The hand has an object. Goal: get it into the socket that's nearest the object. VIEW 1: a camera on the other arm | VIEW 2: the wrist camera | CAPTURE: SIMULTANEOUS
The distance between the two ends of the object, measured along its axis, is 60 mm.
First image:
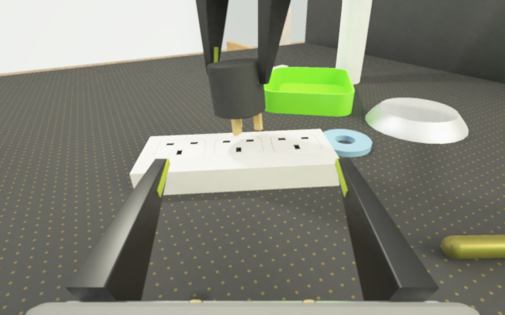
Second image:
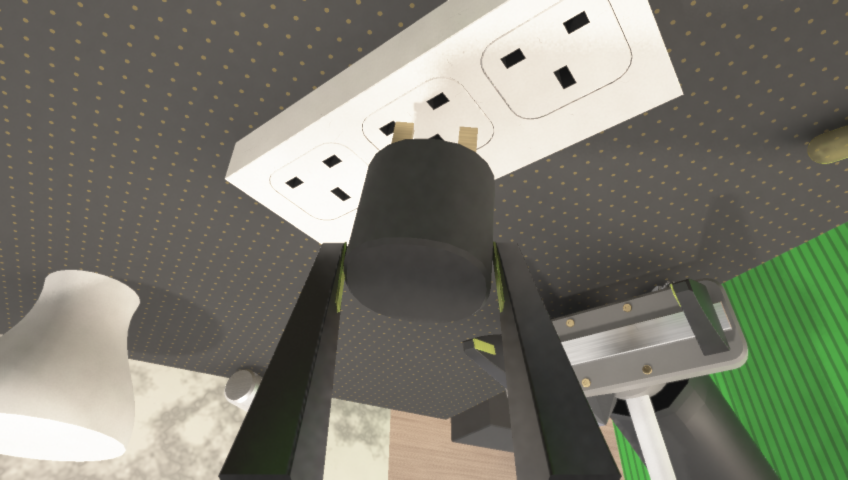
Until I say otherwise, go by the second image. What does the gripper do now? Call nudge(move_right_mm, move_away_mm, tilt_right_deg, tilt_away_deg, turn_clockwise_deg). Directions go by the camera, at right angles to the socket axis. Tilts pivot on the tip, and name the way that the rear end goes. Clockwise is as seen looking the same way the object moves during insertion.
nudge(-2.9, 3.3, 6, 2, -36)
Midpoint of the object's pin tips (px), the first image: x=242, y=131
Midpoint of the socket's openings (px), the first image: x=238, y=145
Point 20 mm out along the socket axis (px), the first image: x=237, y=125
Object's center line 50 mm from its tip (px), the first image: x=235, y=74
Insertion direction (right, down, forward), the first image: [0.02, 0.87, 0.50]
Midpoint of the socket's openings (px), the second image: x=428, y=131
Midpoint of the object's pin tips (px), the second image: x=436, y=148
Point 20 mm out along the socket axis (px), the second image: x=428, y=169
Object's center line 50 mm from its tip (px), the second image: x=419, y=260
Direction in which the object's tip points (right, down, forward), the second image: [0.12, -0.78, 0.61]
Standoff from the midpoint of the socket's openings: 13.2 mm
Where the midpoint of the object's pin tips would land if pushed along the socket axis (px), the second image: x=435, y=124
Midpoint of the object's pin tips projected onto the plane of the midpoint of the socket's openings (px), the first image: x=243, y=144
